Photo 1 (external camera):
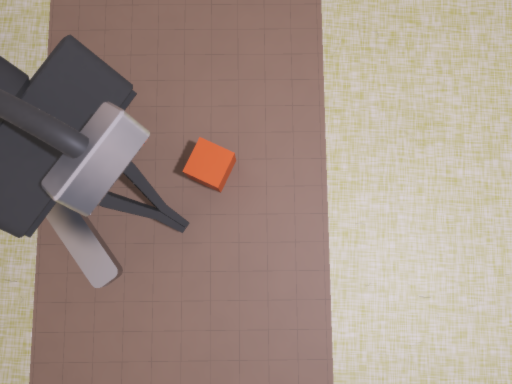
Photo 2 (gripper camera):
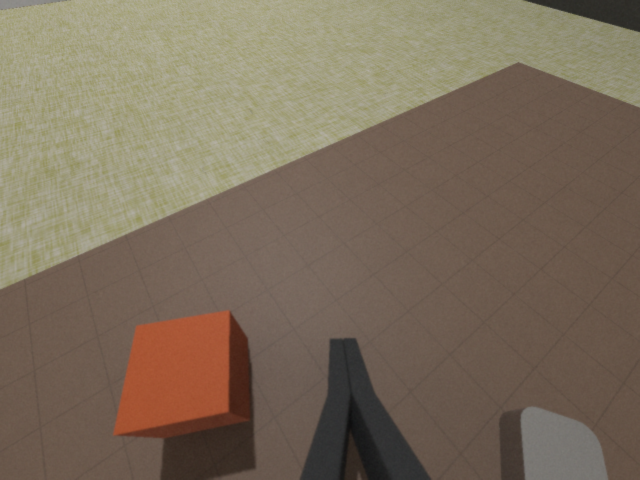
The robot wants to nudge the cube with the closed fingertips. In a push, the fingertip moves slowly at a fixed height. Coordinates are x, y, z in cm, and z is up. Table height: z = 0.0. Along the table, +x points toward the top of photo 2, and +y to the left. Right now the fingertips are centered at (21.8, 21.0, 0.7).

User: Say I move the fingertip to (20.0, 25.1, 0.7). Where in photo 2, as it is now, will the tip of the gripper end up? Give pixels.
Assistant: (232, 407)

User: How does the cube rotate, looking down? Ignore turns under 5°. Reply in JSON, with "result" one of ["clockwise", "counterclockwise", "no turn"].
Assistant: {"result": "clockwise"}
